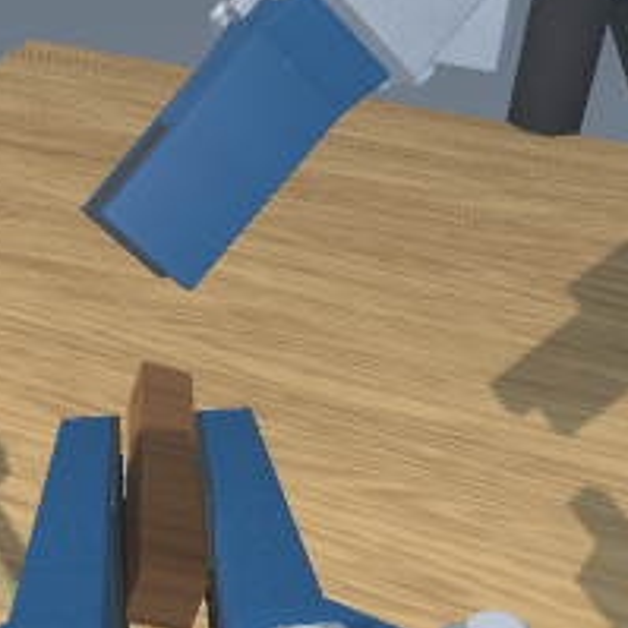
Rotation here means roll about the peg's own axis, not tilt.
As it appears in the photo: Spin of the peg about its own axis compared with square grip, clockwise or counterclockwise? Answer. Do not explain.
Clockwise
